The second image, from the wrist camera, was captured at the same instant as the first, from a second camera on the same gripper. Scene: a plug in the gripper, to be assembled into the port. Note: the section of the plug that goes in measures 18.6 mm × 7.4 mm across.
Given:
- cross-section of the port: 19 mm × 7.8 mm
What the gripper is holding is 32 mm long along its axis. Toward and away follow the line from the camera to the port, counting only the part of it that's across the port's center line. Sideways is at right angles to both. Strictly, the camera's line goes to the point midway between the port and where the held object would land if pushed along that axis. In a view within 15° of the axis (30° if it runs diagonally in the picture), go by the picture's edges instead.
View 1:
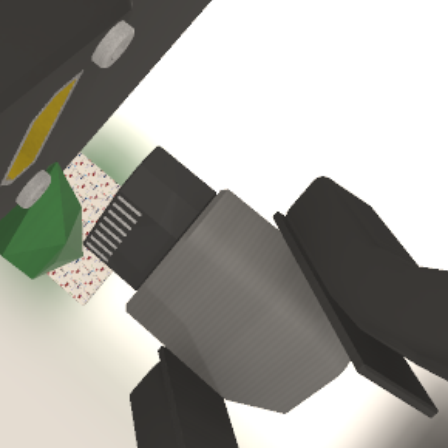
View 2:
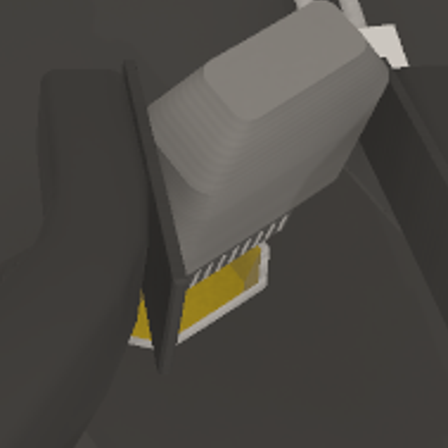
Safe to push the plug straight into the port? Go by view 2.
Yes. It's lined up and straight, so push it straight in.
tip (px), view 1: (114, 201)
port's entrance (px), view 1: (36, 136)
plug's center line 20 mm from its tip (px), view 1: (239, 307)
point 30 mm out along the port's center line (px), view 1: (218, 290)
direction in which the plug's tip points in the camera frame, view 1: [-0.75, -0.62, 0.23]
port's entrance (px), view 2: (191, 286)
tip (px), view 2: (212, 233)
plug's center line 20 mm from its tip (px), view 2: (255, 134)
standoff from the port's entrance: 13 mm
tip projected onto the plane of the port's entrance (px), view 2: (189, 285)
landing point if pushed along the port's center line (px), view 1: (37, 135)
